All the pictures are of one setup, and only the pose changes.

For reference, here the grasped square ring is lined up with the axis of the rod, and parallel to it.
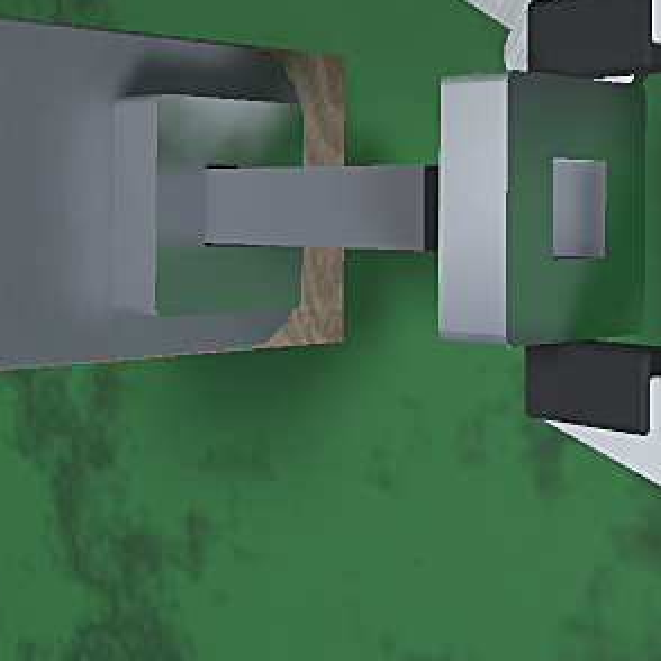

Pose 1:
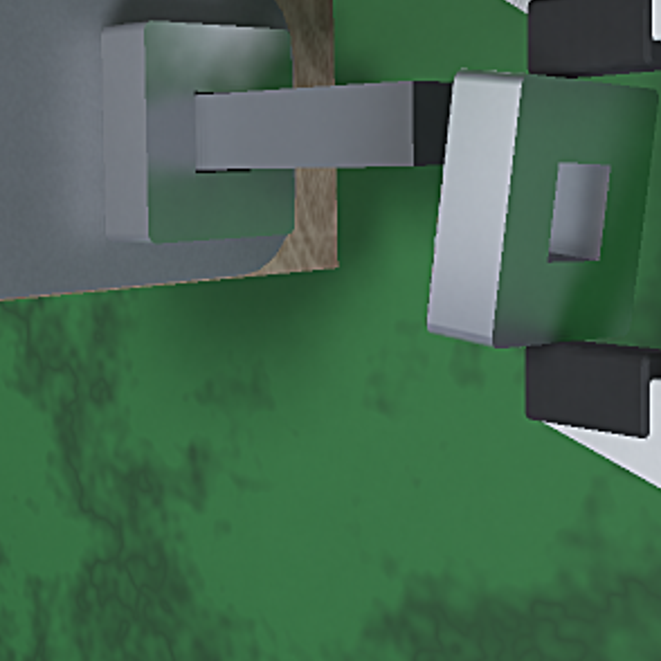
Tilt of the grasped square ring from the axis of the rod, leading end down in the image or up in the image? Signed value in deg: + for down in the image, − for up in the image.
-7
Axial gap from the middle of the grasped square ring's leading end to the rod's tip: 9.2 mm
